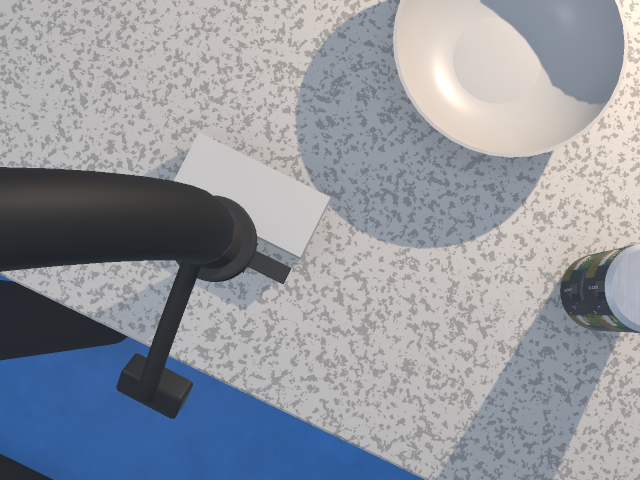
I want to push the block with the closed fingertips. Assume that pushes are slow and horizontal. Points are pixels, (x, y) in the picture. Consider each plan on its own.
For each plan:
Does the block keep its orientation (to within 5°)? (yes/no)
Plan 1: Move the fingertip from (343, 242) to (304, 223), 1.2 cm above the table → yes
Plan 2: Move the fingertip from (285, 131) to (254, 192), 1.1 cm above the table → yes
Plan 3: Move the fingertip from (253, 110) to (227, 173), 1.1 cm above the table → no
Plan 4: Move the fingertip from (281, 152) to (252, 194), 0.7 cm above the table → yes
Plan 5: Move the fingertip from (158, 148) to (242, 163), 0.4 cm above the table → no
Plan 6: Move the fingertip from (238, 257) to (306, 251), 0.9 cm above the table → no
